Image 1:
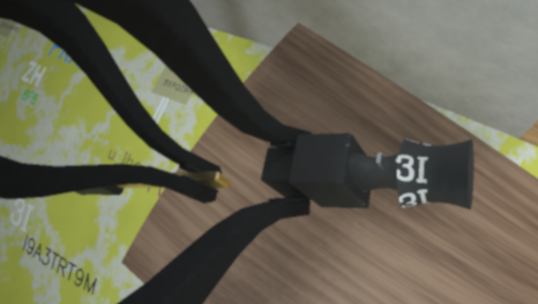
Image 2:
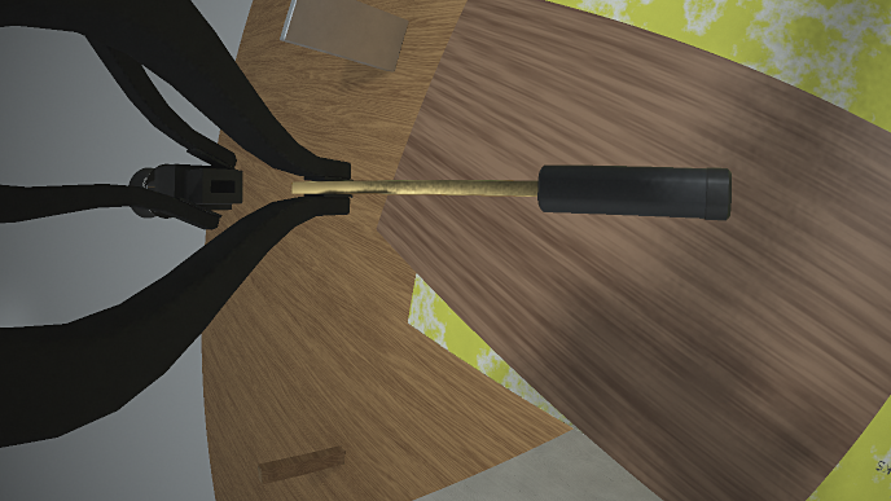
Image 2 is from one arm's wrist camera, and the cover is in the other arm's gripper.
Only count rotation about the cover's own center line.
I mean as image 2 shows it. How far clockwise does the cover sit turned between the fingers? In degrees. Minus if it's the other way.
-20
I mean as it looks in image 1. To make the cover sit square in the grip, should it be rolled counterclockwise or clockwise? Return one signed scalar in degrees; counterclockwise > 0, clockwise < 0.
20
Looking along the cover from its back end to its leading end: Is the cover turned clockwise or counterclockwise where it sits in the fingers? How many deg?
clockwise, 20°
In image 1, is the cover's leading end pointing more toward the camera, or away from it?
away
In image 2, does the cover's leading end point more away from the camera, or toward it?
toward
